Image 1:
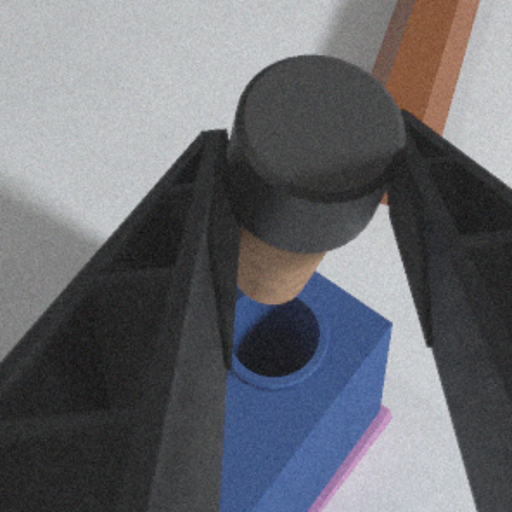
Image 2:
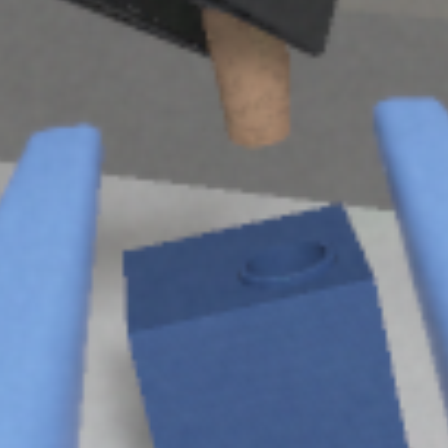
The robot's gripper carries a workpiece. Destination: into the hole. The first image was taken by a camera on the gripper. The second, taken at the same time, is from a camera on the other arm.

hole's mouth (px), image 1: [274, 333]
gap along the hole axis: 25.3 mm
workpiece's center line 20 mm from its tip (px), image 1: [291, 210]
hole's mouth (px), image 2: [286, 258]
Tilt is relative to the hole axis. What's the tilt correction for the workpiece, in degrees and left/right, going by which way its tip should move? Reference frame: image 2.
4.5° right
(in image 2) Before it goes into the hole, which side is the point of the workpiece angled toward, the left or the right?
It's angled toward the left.
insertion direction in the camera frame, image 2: [0.18, 0.94, 0.28]
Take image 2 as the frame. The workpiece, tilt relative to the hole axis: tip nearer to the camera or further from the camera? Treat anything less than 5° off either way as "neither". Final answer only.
further
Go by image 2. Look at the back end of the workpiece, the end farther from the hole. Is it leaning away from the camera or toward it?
Toward it
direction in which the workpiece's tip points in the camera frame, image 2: [0.09, 0.90, 0.43]
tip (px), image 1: [270, 268]
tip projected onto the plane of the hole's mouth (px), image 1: [275, 334]
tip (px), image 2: [259, 132]
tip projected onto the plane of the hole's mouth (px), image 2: [286, 258]
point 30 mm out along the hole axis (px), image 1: [268, 254]
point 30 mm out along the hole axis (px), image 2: [254, 108]
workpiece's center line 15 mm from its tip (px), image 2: [250, 58]
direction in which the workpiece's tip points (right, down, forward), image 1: [-0.17, 0.53, 0.83]
